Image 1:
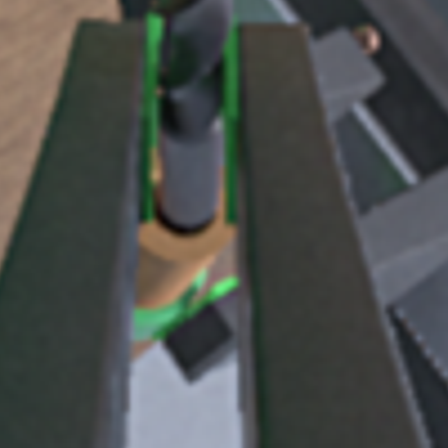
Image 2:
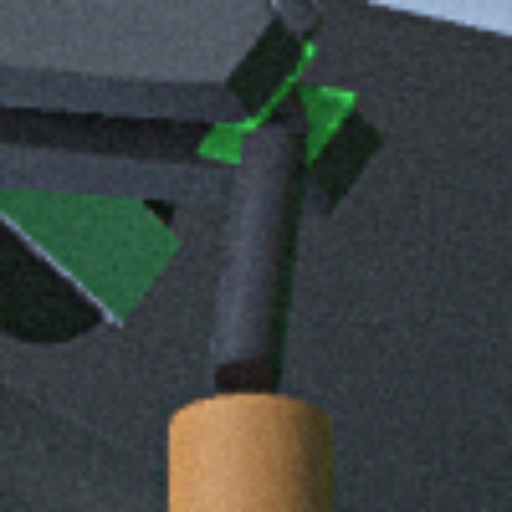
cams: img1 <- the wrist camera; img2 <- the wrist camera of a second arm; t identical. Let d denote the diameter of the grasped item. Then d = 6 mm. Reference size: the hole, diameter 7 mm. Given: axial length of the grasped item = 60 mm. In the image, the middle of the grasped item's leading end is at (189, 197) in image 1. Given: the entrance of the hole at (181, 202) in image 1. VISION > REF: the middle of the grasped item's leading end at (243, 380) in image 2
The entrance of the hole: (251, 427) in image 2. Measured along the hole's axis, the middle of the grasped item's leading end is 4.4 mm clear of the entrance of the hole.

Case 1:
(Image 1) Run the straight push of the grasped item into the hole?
Not yet. Swing the grasped item's rear end 17° right and 6° up in the image, pivoting on its leading end. Shift the grasped item 1.2 mm up in the image. Then guide it straight in.
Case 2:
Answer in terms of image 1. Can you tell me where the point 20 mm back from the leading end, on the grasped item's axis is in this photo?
(190, 135)
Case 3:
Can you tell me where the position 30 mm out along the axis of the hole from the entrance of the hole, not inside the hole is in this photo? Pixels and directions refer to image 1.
(280, 81)
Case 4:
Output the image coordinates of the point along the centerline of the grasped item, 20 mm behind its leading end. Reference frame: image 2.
(267, 202)
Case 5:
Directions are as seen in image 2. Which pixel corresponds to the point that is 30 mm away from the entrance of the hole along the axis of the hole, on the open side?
(251, 92)
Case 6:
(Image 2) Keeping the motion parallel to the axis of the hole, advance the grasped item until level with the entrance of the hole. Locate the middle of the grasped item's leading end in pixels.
(243, 432)
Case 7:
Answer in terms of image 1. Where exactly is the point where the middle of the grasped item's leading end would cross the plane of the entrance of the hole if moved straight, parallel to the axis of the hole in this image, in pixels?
(177, 212)
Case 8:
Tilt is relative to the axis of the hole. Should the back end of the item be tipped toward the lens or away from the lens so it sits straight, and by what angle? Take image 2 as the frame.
Toward the lens, 17°
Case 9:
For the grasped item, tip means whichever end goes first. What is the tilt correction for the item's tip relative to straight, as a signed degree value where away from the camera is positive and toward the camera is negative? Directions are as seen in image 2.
+17°
